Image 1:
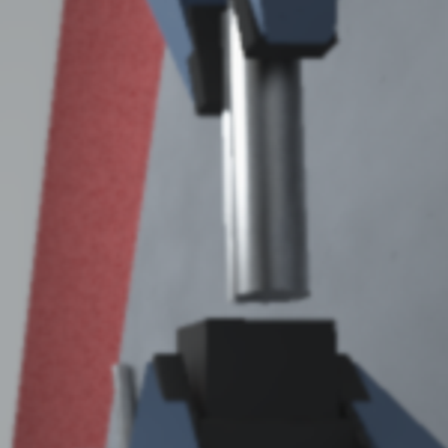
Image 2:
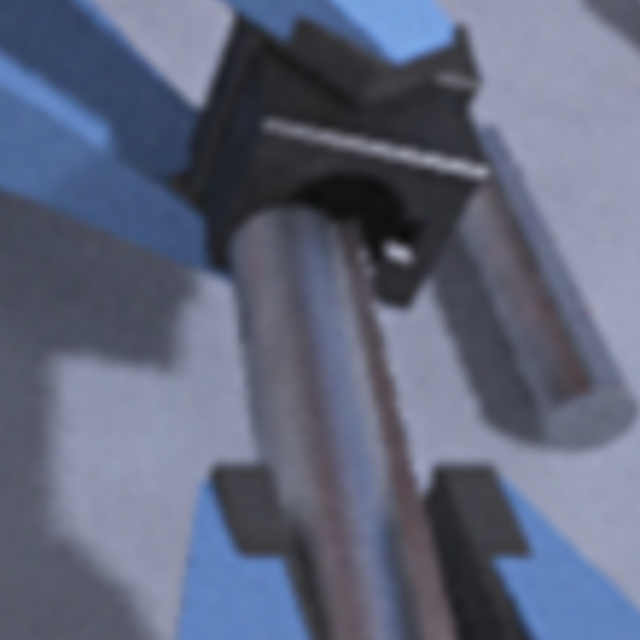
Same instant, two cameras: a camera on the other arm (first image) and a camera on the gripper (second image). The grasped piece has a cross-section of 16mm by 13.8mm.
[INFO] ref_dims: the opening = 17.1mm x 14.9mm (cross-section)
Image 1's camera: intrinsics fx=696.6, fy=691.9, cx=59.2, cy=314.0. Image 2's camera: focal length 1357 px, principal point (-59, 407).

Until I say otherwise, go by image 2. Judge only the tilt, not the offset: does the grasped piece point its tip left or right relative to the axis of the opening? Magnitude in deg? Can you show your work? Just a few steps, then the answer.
Tip at (285, 251)
50 mm back along its center line: (341, 576)
If it were straight, that would be at (310, 564)
The difference has a component of 28.9 px right
At about 10.43 px/mm, that's 28.9 / 10.43 = 2.8 mm
Its rear end leans asin(2.8 / 50) = 3° that way, so its tip points left
Final answer: 3° left
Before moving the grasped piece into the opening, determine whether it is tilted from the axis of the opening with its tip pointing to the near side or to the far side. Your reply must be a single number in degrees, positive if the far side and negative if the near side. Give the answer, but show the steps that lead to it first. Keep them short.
If it were straight, the grasped piece would be seen about 38° from end-on
It's seen about 41° from end-on
Its rear end leans 41 - 38 = 3° to the far side, so its tip points to the near side
Final answer: -3
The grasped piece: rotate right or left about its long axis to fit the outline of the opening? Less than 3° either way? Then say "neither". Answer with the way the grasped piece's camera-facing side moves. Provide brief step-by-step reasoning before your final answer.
Across its tip, its midline runs from (222, 268) to (350, 233)
Matched to the opening, that would run from (223, 240) to (346, 261)
So it's rolled about 33° left
Final answer: right
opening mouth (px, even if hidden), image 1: (248, 323)
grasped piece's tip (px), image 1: (271, 296)
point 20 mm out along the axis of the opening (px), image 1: (245, 224)
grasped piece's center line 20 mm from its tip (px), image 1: (268, 195)
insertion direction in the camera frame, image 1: [0.00, 1.00, -0.09]
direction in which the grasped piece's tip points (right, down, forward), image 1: [-0.02, 0.99, -0.16]
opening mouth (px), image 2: (340, 223)
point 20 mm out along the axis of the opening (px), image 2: (354, 328)
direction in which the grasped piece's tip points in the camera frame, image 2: [0.06, -0.73, 0.68]
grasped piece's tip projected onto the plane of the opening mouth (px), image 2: (283, 228)
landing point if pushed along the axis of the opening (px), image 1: (271, 321)
